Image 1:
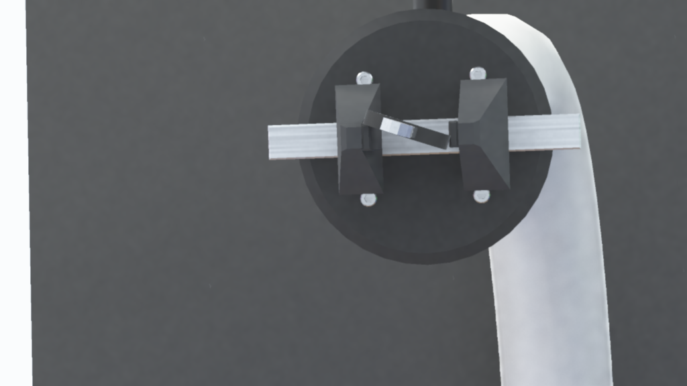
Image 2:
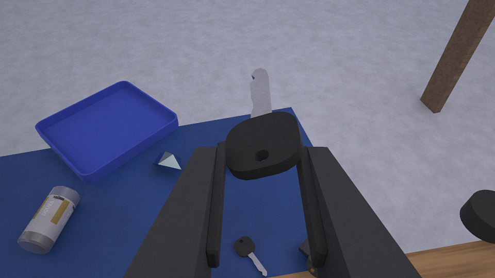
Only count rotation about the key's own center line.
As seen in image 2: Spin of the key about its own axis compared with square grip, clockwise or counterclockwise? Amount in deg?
counterclockwise, 20°
